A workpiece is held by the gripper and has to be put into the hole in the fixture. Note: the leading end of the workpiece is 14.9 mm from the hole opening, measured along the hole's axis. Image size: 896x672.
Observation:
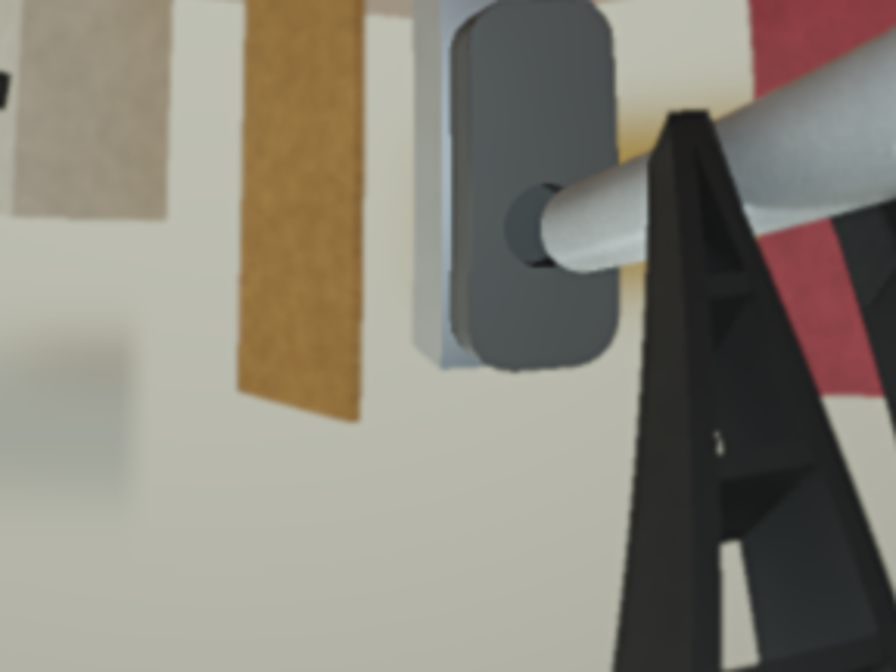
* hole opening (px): [545, 226]
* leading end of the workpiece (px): [584, 227]
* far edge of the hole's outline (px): [586, 231]
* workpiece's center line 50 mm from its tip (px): [738, 175]
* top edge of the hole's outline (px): [553, 184]
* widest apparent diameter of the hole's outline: 86 px
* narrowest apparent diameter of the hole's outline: 81 px
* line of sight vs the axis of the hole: 16°
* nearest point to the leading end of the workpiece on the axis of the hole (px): [574, 230]
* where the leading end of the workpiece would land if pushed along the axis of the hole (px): [555, 223]
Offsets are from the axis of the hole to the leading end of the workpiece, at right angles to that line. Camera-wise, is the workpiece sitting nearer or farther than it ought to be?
farther
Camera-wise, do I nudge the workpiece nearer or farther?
nearer
